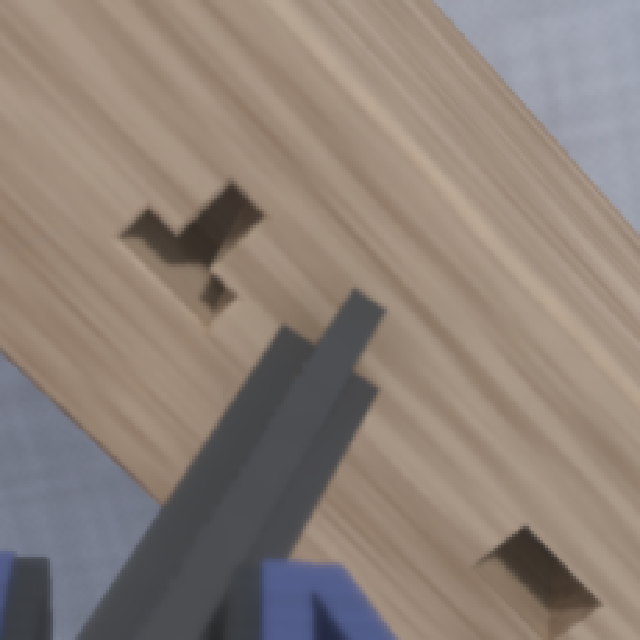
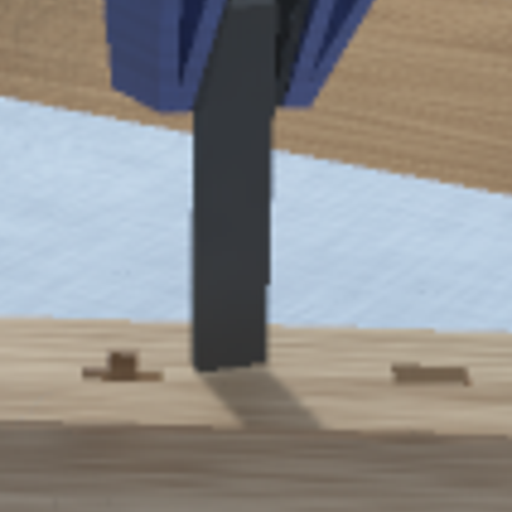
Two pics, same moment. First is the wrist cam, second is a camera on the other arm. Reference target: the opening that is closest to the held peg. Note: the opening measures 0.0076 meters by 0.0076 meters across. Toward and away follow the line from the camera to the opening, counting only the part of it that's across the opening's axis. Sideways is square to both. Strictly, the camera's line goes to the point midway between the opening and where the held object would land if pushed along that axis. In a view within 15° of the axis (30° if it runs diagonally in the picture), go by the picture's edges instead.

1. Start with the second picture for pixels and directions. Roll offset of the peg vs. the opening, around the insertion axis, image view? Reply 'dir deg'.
ccw 15

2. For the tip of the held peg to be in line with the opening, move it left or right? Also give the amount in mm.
left, 9.8 mm

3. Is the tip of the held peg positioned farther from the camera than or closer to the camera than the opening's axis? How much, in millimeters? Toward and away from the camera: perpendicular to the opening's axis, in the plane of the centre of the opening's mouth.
farther, 2.5 mm

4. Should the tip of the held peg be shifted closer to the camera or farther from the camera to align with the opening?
closer

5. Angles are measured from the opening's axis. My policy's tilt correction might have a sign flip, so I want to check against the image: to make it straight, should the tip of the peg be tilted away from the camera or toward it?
The tip should be tilted toward the camera.

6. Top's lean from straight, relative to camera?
11° toward the camera.

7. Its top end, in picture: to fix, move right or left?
right

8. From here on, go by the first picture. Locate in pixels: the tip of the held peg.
(341, 341)

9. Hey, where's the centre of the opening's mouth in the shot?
(203, 243)

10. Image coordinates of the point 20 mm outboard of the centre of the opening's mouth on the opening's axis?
(135, 369)

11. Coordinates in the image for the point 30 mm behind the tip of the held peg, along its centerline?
(175, 620)

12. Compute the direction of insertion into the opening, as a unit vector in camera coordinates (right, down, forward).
[0.15, -0.53, 0.84]

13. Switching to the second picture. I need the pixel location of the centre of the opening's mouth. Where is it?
(123, 365)

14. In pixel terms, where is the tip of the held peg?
(222, 349)

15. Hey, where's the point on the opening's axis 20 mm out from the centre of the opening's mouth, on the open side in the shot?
(129, 174)

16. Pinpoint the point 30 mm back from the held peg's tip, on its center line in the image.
(226, 81)

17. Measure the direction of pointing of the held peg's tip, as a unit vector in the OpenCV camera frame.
[0.02, 0.85, 0.52]

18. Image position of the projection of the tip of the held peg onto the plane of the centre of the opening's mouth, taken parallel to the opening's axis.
(221, 359)

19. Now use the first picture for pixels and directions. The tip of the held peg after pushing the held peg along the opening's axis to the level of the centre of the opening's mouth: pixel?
(343, 335)

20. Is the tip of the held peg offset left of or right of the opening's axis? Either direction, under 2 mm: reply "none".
right

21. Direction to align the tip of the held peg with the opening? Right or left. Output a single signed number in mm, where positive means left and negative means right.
10.0
